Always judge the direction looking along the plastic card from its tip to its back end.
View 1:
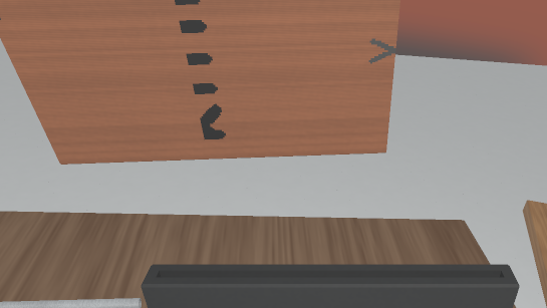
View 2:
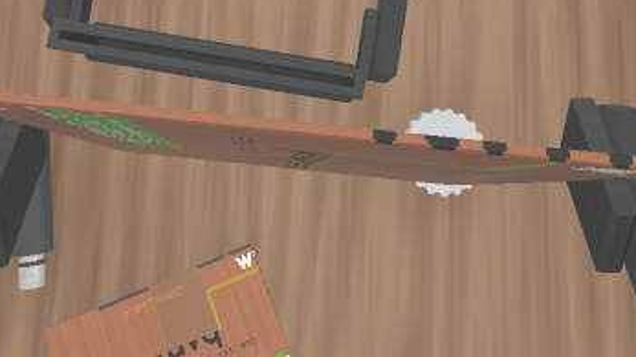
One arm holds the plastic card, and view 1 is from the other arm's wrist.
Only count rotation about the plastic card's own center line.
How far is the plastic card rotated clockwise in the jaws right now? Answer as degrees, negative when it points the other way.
-5.1
